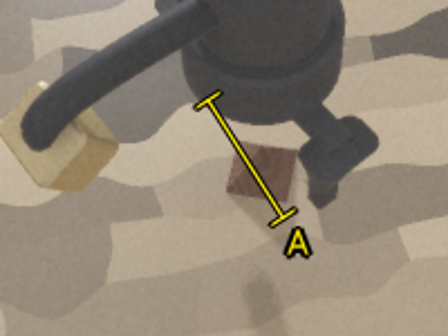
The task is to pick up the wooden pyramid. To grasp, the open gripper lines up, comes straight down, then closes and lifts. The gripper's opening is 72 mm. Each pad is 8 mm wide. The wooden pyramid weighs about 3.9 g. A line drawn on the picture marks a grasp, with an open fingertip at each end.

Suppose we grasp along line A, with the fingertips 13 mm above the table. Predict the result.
It slips out of the fingers as they lift.
